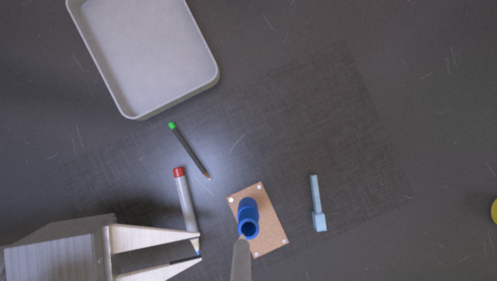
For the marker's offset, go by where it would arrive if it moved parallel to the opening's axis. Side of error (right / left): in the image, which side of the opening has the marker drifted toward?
Left
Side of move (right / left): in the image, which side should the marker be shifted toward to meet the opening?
Right
